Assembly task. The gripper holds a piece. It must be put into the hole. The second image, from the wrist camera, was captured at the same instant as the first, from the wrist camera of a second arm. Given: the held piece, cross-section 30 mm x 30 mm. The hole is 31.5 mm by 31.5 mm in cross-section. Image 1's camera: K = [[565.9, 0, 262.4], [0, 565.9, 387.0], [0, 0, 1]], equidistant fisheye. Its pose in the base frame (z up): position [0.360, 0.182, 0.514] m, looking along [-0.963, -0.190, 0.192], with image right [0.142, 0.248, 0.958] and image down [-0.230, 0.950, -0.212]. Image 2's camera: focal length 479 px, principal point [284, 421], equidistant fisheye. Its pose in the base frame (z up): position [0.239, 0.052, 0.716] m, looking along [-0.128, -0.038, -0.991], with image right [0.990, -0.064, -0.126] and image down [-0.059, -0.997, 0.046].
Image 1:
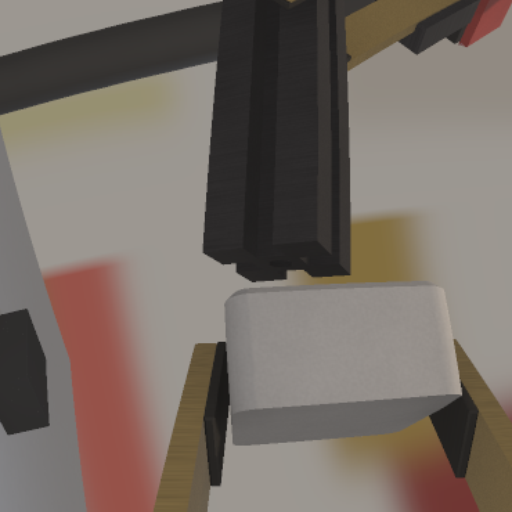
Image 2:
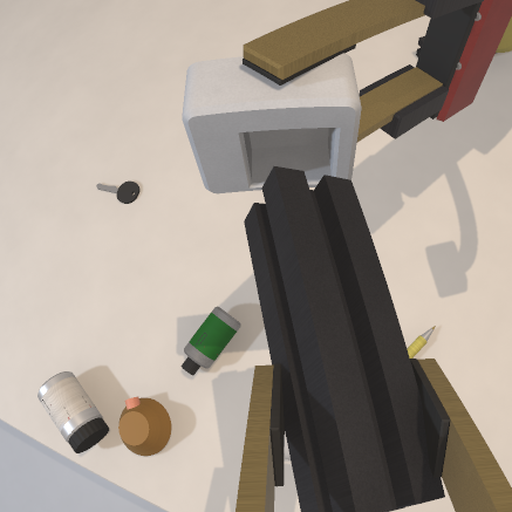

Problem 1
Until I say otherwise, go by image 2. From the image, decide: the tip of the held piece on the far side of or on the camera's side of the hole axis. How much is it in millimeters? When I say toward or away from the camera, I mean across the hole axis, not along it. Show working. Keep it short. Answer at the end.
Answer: Image 2: tip at [296, 200], hole at [290, 159]
Image 1: tip at [280, 263], hole at [307, 318]
Let g be the gap along the axis, d the offset away from image 2's camera, and s the offset to the right in image 2
s ≈ 1.0 mm
In image 2 it looks 15.4 mm out along the axis: 0.78 g + 0.63 d = 15.4
In image 1 it looks -5.5 mm across the axis (right is positive): -0.98 d + 0.17 s = -5.5
Solving: g = 15.1 mm, d = 5.8 mm
Final answer: 5.8 mm to the far side

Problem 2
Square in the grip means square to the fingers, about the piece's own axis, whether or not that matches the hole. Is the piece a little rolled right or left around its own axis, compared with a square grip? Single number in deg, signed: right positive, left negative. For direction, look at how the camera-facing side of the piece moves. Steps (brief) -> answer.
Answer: Across its tip, its midline runs from [257, 195] to [332, 205]
Square in the fingers, that would run from [255, 207] to [336, 194]
So it's rolled about 26° right
Final answer: +26

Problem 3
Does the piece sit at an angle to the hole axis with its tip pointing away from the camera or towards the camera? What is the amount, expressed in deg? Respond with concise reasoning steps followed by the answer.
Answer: If it were straight, the piece would be seen about 56° from end-on
It's seen about 51° from end-on
Its back end leans 56 - 51 = 5° towards the camera, so its tip points away from the camera
Final answer: 5° away

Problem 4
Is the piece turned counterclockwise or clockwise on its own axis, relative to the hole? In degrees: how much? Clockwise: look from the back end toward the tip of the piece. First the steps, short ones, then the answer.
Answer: Across its tip, its midline runs from [257, 195] to [332, 205]
Matched to the hole, that would run from [255, 207] to [336, 194]
So it's rolled about 26° clockwise
Final answer: 26° clockwise

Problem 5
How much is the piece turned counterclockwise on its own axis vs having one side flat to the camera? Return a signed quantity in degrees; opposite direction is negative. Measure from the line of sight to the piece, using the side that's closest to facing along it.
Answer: -34
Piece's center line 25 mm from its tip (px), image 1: [282, 178]
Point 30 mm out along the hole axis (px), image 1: [295, 216]
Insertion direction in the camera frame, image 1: [0.08, 0.97, -0.22]
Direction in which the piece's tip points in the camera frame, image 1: [-0.03, 1.00, -0.08]
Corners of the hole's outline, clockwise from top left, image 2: [243, 135], [336, 130], [332, 181], [252, 186]
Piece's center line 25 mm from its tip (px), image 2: [311, 254]
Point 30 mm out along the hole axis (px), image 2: [295, 226]
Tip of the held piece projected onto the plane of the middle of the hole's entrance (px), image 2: [294, 168]
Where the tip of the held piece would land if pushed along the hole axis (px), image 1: [286, 317]
